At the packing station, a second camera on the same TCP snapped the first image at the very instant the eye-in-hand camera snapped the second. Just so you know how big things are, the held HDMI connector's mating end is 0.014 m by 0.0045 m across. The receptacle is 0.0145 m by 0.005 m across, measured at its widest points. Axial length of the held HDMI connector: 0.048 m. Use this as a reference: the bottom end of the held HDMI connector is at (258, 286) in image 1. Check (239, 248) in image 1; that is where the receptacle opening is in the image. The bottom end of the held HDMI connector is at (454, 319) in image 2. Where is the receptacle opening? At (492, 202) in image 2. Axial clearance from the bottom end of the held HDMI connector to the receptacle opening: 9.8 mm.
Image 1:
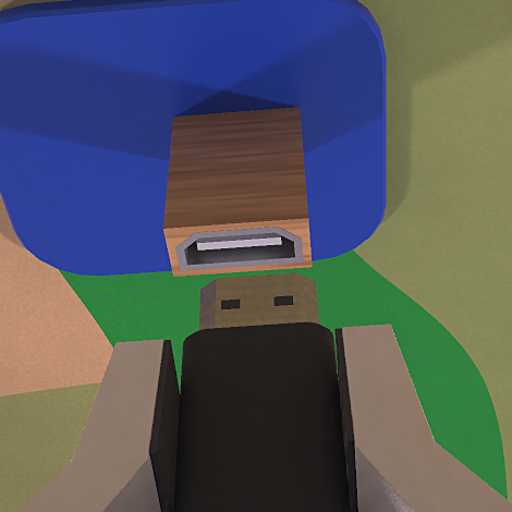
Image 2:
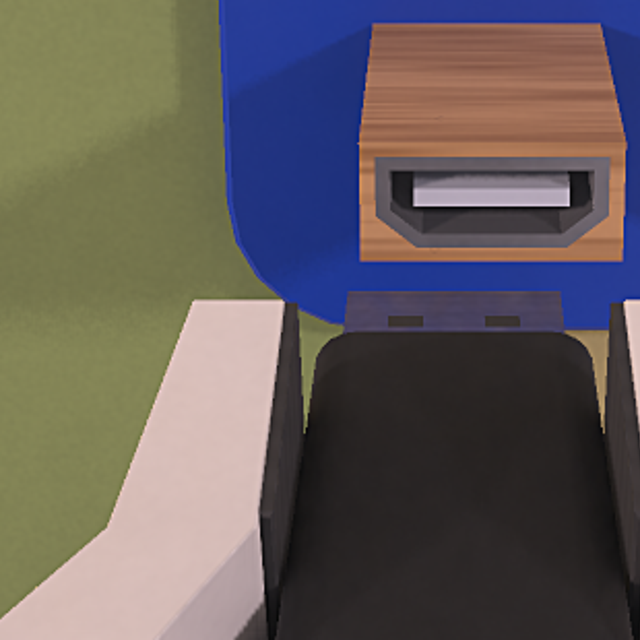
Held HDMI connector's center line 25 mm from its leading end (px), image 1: (262, 480)
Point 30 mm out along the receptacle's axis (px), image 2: (503, 453)
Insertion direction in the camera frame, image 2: [0.00, -0.29, 0.96]
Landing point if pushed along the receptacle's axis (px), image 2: (454, 247)
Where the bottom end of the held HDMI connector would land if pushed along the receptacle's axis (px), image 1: (257, 227)
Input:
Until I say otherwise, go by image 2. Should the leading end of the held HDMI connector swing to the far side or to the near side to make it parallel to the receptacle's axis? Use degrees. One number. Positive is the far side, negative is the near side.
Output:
-1
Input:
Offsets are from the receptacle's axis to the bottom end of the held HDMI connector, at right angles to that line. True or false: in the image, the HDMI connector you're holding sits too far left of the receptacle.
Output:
True
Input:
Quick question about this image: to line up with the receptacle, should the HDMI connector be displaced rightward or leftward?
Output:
It should be displaced rightward.
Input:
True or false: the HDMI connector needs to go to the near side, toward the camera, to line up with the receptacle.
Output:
True
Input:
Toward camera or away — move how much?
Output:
3.5 mm toward the camera.
